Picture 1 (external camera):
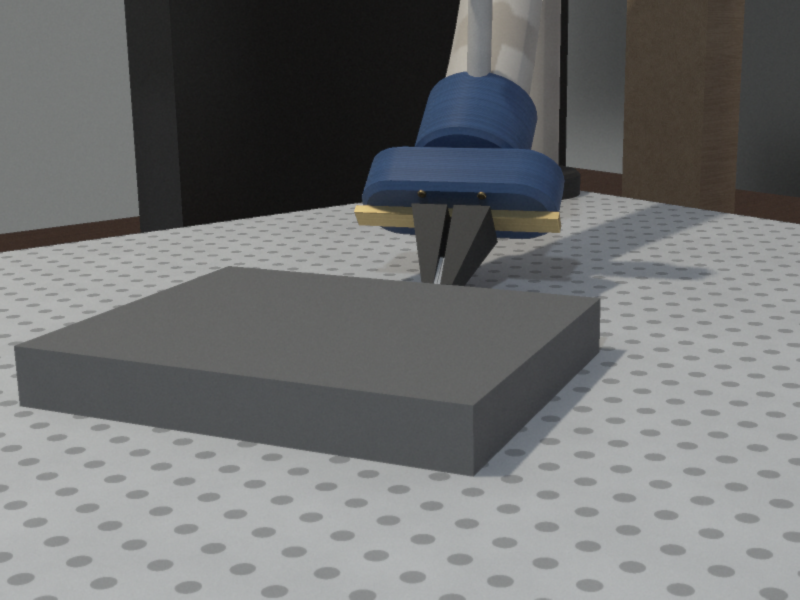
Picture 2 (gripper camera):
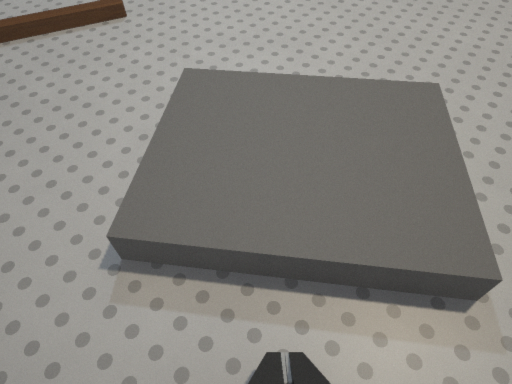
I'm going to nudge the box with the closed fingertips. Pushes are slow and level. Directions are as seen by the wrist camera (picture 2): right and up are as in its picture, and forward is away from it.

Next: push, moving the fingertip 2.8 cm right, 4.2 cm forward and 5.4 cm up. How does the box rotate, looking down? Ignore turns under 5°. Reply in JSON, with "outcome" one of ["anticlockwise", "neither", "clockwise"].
{"outcome": "anticlockwise"}

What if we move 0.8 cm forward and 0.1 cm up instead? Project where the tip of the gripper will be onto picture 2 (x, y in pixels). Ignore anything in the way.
(283, 352)
